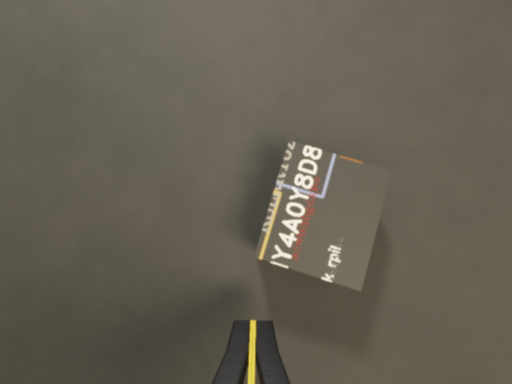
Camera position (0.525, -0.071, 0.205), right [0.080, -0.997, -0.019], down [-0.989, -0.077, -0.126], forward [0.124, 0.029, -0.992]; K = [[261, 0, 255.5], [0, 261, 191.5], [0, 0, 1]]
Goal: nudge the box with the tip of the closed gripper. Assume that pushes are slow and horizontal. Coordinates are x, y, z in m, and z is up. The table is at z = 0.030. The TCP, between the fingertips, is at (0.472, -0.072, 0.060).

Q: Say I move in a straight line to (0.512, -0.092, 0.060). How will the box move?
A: It slides along with almost no turn.

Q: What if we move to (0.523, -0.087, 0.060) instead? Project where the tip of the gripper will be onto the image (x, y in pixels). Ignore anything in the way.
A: (289, 229)

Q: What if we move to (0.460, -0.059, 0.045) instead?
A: (231, 335)

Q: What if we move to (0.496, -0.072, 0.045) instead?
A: (257, 273)

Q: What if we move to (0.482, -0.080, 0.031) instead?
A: (269, 293)

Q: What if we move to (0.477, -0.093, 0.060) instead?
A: (295, 320)

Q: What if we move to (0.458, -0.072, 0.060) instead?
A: (250, 355)
